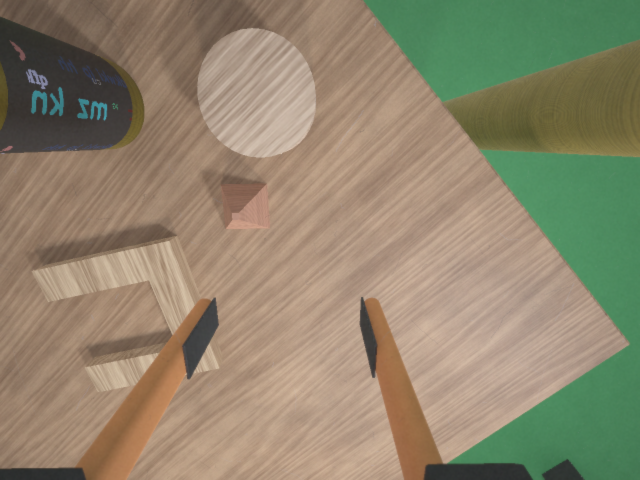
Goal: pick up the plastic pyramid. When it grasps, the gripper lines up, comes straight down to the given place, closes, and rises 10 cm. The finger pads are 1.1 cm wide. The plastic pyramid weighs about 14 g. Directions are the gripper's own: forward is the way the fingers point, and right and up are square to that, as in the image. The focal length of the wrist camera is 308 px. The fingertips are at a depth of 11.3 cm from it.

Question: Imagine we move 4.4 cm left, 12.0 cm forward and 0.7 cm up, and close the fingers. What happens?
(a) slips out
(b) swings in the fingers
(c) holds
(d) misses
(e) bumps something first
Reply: c

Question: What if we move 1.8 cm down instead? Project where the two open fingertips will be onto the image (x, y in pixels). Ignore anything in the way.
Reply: (222, 353) and (358, 352)

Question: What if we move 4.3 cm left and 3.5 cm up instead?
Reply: (76, 217) and (235, 216)

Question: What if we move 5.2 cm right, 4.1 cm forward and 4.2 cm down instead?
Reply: (346, 340) and (443, 339)

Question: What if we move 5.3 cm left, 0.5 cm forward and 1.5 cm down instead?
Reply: (87, 338) and (221, 338)
